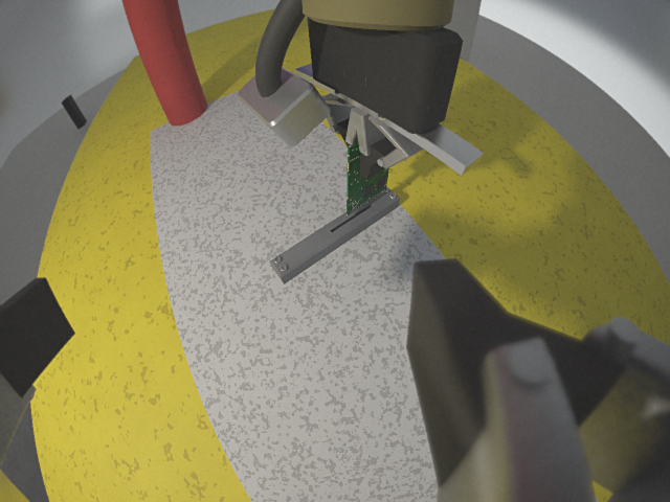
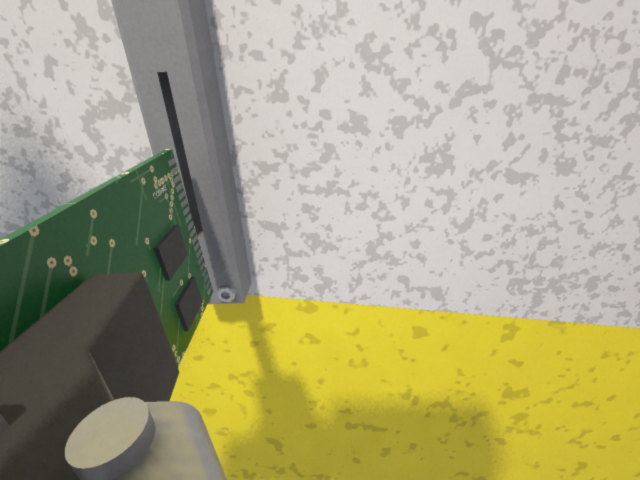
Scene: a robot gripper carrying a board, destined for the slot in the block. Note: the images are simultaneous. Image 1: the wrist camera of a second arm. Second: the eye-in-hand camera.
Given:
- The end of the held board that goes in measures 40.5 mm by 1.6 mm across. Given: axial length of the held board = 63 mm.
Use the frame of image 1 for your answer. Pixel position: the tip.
(366, 202)

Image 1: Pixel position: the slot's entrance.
(352, 217)

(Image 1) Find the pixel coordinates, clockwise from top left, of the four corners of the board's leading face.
(346, 214), (384, 190), (385, 191), (348, 215)

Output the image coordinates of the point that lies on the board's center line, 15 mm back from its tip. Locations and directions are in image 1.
(368, 189)

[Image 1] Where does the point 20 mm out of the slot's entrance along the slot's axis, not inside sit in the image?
(352, 201)

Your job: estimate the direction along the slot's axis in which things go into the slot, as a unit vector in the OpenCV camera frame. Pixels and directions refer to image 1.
[0.04, 0.50, 0.86]

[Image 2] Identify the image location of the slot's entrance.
(183, 163)

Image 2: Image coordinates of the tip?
(192, 228)

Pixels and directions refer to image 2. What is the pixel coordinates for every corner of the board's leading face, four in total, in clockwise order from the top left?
(165, 149), (172, 149), (213, 290), (208, 290)

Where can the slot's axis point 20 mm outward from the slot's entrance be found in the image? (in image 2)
(143, 185)

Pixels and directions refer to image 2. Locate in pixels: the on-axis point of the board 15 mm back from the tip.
(169, 258)

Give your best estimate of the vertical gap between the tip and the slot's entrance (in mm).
5.8

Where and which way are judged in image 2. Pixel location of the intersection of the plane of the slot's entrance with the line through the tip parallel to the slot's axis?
(200, 219)

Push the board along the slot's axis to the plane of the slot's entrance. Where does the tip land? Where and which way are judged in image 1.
(366, 207)

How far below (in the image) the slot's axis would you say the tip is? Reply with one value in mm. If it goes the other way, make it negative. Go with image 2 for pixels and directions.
15.4

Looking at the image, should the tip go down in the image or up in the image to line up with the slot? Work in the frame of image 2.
Up

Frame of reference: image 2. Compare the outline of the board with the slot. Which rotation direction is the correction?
Clockwise

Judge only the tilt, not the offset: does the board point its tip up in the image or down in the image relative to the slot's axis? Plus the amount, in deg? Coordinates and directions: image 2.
2° up

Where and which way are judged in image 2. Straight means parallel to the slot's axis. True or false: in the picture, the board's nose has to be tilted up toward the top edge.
False

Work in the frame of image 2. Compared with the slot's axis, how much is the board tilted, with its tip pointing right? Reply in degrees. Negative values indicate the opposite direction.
-1

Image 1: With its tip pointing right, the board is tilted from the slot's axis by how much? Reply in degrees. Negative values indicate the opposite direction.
-1

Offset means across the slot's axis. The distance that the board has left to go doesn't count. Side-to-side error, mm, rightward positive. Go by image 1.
10.7 mm

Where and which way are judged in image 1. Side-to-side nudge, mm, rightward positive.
-10.7 mm
